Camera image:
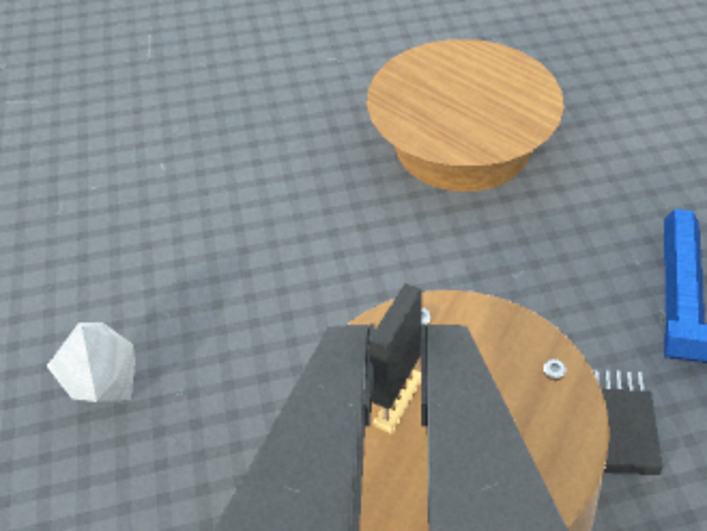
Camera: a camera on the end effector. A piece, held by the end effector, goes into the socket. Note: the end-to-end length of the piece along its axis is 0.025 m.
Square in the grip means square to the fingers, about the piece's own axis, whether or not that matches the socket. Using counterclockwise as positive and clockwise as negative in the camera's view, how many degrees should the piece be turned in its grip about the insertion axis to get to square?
+26°

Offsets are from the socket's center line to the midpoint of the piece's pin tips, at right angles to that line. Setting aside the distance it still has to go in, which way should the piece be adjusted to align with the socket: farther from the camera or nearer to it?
Farther
